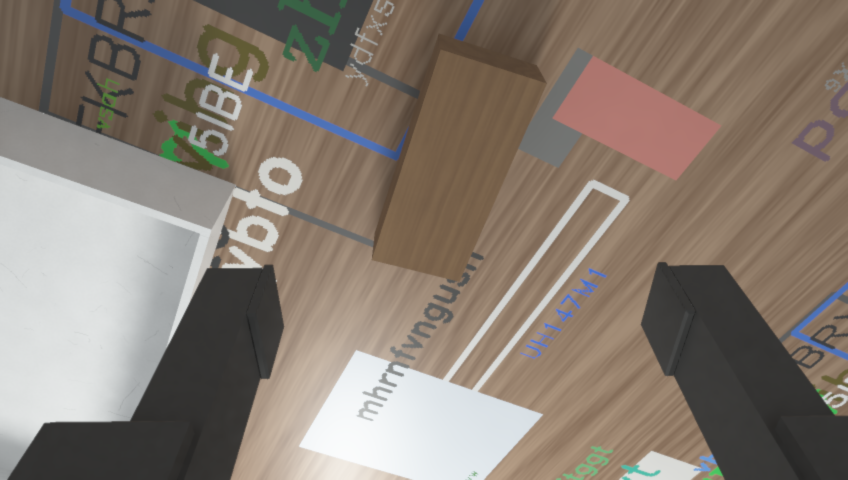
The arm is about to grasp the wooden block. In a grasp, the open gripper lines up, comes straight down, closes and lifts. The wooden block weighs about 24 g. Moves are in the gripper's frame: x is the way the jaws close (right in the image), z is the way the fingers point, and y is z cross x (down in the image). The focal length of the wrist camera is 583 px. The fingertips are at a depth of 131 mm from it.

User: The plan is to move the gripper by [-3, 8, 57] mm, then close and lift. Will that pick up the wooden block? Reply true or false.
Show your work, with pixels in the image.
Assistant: Open fingertips: [307, 199] and [572, 198]
Their height above the table: 21 mm
Way in: clear.
Between the pads: nothing. They close 4 mm short of it.
Answer: false

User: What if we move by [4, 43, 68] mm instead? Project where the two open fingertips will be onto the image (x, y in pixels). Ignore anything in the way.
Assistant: [343, 269] and [572, 268]

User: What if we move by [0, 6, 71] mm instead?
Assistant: [324, 175] and [573, 174]
